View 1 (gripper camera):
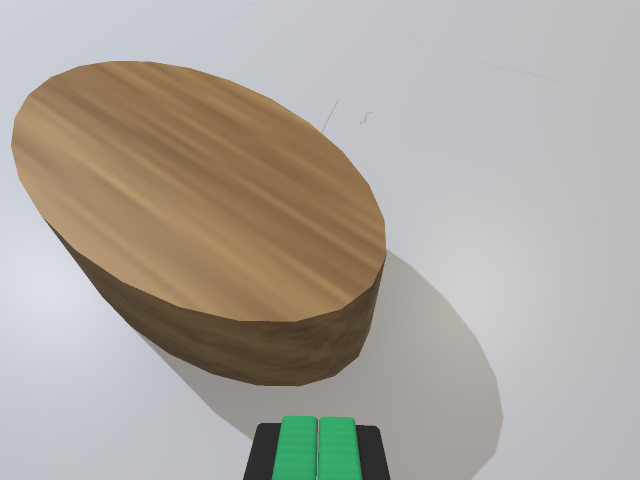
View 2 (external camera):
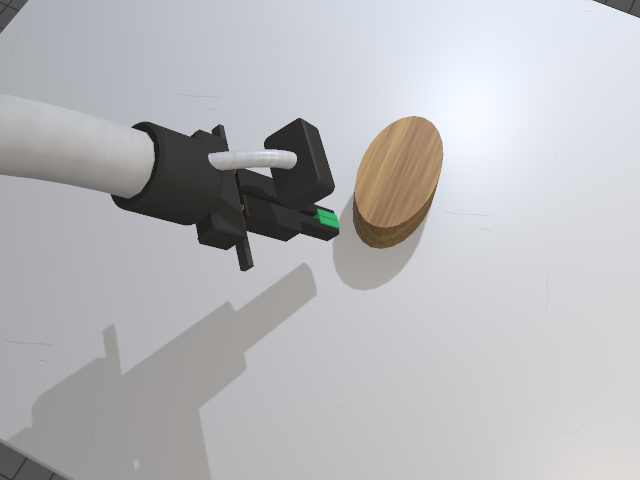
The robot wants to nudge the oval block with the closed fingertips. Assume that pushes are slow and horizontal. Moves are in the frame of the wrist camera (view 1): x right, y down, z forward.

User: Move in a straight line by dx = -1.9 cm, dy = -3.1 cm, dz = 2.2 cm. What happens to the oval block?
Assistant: It slides along with almost no turn.
